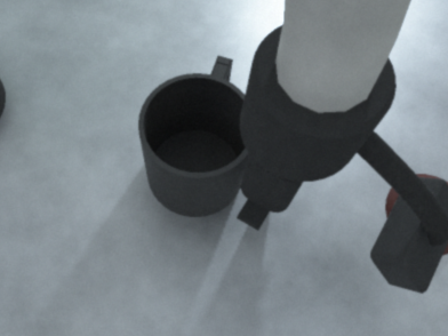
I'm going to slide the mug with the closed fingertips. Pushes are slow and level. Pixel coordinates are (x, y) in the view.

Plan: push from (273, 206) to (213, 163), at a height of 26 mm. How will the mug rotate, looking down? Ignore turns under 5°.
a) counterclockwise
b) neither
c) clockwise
b
